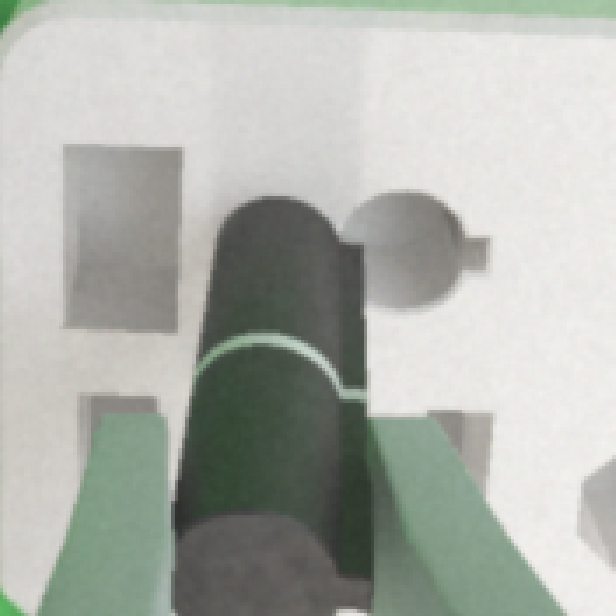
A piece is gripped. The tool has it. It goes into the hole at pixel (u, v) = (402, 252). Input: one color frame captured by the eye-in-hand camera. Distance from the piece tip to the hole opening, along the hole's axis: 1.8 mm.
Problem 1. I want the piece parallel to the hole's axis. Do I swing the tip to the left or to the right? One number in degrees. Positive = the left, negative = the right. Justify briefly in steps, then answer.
Tip at [278, 250]
30 mm back along its center line: [264, 426]
If it were straight, that would be at [288, 406]
The difference has a component of 27.8 px to the left
At about 11.35 px/mm, that's 27.8 / 11.35 = 2.4 mm
Its back end leans asin(2.4 / 30) = 5° that way, so its tip points to the right
=> +5
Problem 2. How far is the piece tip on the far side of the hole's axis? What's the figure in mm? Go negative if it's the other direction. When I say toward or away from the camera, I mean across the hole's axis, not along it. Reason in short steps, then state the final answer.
Tip at [278, 250], hole at [402, 252]
Gap along the axis ≈ 1.8 mm
Pushed straight in, it lands at [278, 243]
Its miss has a component of 26.9 px nearer to the camera
Scale that way ≈ 8.33 px/mm
Offset = 26.9 / 8.33 = 3.2 mm
=> -3.2
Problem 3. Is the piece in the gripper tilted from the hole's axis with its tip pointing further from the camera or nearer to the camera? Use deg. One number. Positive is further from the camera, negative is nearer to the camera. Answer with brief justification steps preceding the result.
Tip at [278, 250]
30 mm back along its center line: [264, 426]
If it were straight, that would be at [288, 406]
The difference has a component of 18.3 px further from the camera
At about 10.1 px/mm, that's 18.3 / 10.1 = 1.8 mm
Its back end leans asin(1.8 / 30) = 3° that way, so its tip points nearer to the camera
=> -3
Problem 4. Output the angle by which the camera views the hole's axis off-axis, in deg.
27
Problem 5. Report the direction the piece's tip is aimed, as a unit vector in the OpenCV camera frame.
[0.11, -0.32, 0.94]
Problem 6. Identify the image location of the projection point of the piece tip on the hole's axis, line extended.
[404, 260]
